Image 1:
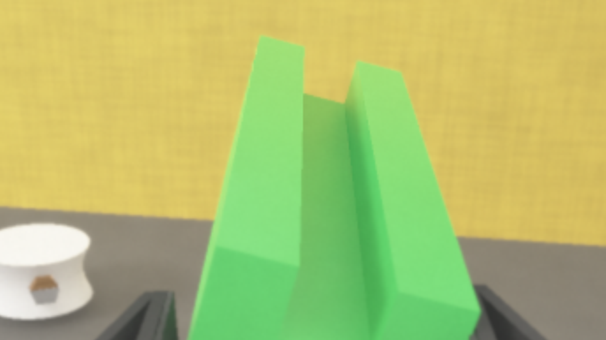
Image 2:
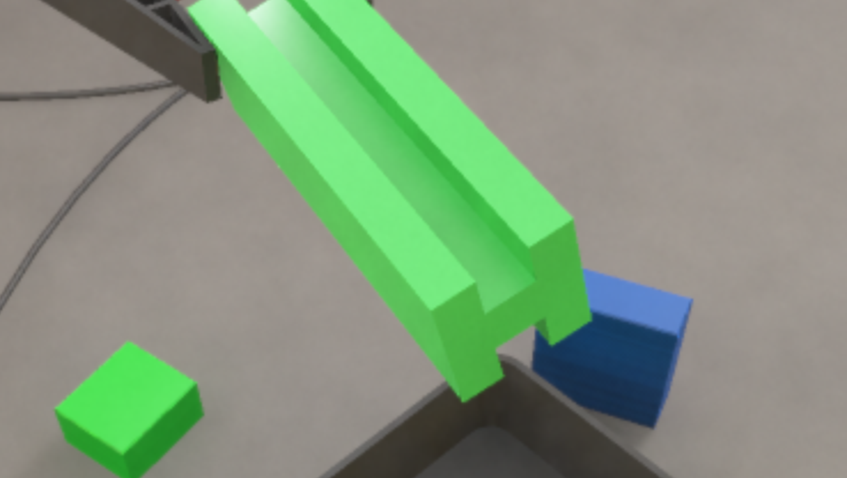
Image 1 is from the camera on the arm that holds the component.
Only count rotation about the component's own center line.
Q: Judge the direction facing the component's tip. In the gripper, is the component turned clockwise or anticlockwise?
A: Anticlockwise
